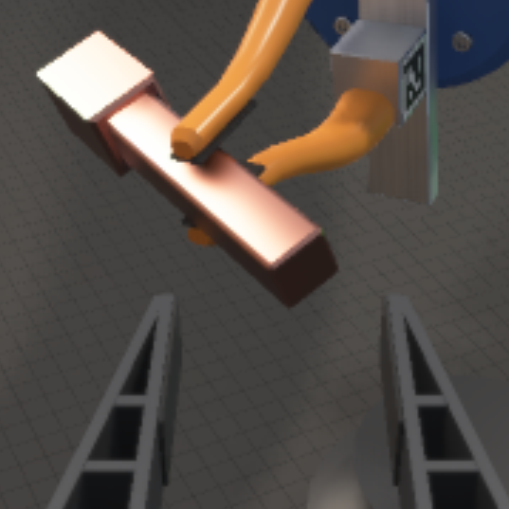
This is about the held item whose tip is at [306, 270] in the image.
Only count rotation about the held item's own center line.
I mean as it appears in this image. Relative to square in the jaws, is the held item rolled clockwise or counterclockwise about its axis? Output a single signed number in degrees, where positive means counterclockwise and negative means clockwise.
15
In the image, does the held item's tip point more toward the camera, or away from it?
toward
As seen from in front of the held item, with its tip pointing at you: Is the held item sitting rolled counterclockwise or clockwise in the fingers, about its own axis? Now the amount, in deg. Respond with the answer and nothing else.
counterclockwise, 15 degrees
